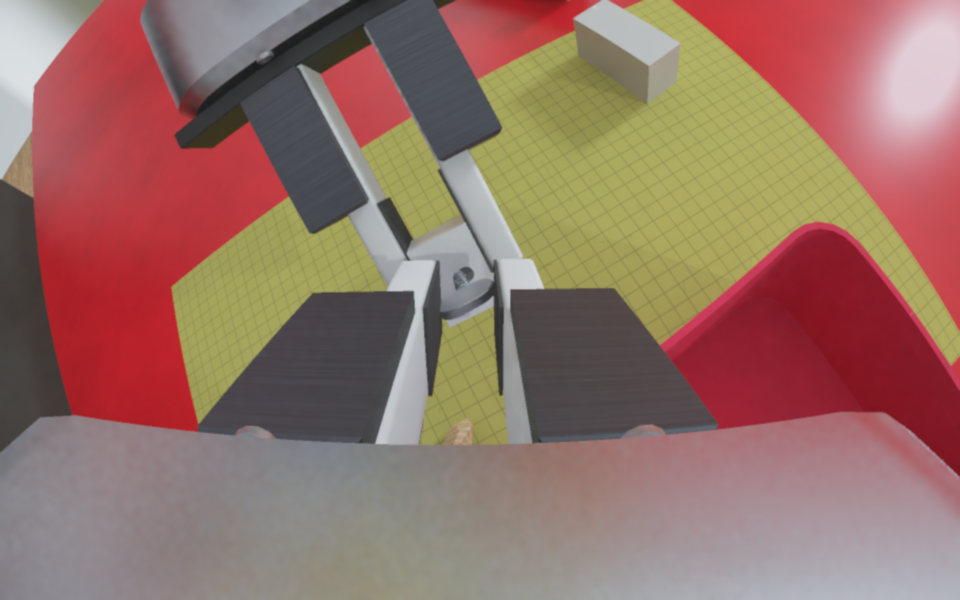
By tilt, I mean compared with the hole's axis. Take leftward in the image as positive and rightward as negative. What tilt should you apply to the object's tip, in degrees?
-5°
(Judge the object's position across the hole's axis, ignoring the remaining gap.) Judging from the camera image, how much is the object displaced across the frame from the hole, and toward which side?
2.0 mm toward the left
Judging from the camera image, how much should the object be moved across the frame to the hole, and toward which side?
2.0 mm toward the right
